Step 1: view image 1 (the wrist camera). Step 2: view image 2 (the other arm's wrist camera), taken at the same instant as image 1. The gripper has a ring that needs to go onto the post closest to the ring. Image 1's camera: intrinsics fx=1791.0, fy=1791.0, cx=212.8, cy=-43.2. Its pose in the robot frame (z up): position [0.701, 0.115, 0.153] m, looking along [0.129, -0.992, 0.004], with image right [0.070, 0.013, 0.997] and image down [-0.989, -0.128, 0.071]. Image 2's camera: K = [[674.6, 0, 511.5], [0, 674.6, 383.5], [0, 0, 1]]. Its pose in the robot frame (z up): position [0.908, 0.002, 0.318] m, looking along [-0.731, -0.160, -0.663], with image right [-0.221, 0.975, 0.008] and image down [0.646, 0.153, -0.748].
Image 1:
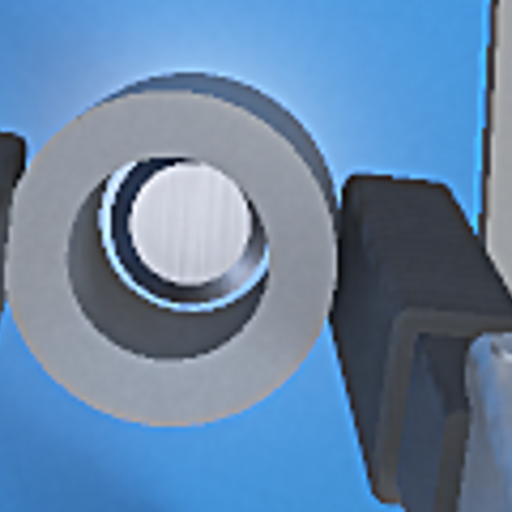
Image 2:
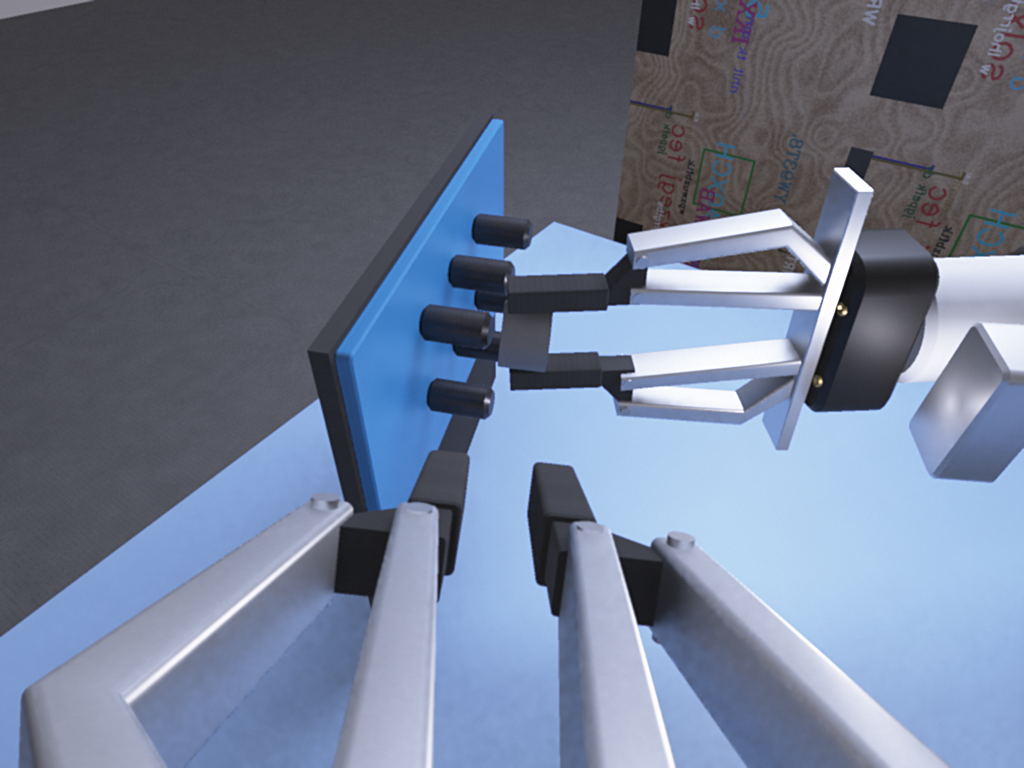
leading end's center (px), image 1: [190, 220]
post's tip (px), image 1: [190, 223]
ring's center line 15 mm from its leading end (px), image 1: [173, 250]
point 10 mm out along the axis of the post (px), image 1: [190, 225]
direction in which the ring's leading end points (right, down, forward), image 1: [0.08, -0.01, 1.00]
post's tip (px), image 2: [490, 331]
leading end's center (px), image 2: [501, 333]
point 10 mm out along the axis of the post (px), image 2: [515, 334]
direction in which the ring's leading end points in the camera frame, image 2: [-0.99, -0.12, -0.01]
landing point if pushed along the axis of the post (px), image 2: [490, 331]
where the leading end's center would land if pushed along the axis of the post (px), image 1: [190, 219]
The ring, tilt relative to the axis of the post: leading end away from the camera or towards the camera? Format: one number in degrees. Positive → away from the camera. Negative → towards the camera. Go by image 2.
-10
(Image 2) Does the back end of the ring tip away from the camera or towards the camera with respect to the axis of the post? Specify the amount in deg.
away, 10 degrees
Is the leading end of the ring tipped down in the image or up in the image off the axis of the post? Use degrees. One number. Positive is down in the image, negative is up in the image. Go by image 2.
1
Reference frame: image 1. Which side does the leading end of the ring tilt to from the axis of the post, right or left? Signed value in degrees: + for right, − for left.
5
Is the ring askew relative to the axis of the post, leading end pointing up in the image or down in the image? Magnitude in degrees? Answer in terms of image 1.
up, 8 degrees
